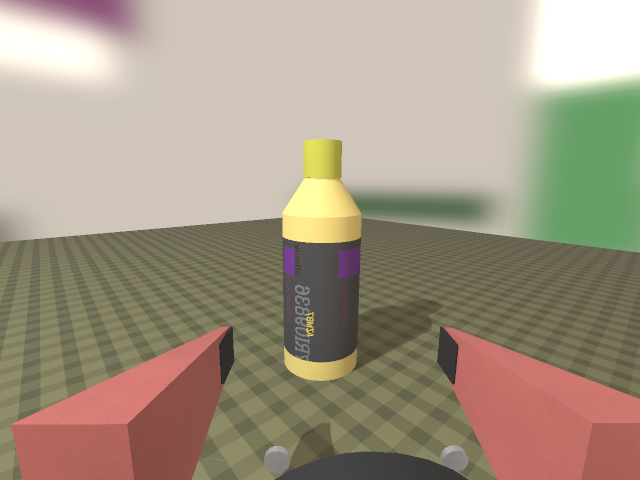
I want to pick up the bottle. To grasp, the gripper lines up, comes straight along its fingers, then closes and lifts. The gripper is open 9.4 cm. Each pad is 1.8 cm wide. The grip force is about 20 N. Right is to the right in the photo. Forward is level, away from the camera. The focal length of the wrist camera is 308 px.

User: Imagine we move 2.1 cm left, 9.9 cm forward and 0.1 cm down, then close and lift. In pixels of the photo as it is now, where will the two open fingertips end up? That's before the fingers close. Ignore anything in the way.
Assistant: (241, 278) and (363, 278)

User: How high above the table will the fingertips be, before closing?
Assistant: 7.0 cm

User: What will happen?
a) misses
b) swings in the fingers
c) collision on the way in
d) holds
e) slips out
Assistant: d
